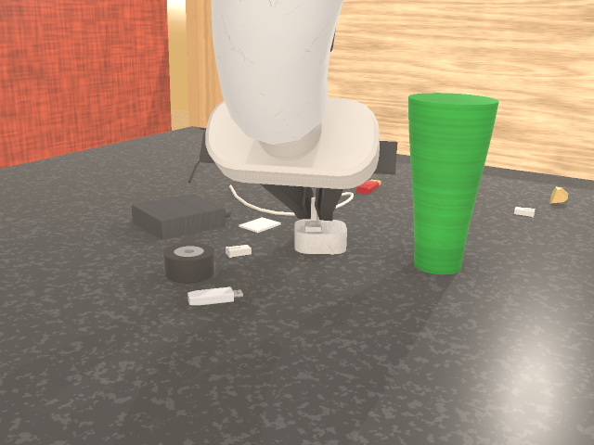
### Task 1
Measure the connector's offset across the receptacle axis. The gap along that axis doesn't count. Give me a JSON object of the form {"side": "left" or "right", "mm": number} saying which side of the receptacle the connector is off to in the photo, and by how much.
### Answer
{"side": "right", "mm": 2}
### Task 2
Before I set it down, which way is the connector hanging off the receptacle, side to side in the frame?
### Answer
Right
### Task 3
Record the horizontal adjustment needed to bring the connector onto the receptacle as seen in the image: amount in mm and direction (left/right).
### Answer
2 mm left
